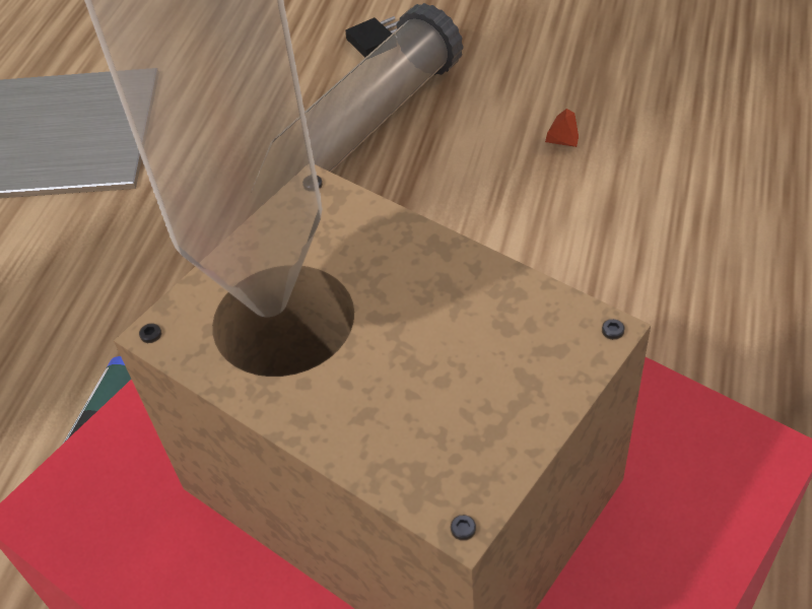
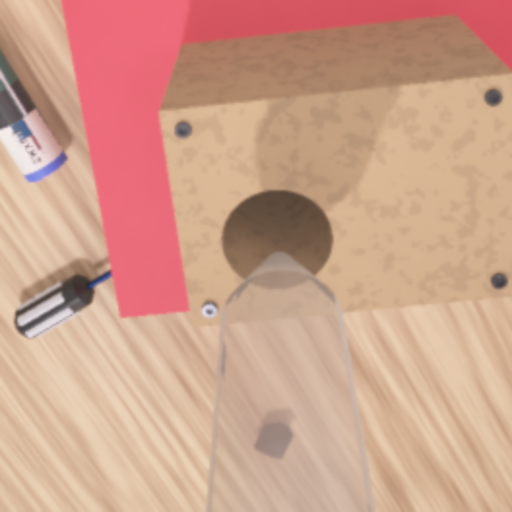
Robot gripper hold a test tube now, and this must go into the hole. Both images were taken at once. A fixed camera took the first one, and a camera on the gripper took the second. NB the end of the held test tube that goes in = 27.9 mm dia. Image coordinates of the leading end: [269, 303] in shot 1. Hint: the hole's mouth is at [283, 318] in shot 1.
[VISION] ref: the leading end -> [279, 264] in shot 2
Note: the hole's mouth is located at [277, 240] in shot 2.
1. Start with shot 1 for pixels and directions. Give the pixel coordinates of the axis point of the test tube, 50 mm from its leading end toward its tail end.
[216, 107]
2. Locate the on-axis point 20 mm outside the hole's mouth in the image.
[266, 253]
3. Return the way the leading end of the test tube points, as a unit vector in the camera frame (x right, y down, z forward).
[0.07, 0.64, 0.77]
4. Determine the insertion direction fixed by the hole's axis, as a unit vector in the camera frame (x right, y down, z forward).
[0.07, 0.64, 0.77]
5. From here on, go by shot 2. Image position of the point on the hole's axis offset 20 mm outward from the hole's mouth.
[279, 283]
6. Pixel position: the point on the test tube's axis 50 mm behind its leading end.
[285, 403]
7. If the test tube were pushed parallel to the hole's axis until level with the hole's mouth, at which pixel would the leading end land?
[278, 248]
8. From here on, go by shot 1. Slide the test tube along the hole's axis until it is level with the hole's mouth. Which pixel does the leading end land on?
[275, 326]
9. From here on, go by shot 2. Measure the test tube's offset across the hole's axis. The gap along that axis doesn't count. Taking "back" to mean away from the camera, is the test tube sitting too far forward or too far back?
too far back
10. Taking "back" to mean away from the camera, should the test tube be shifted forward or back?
forward
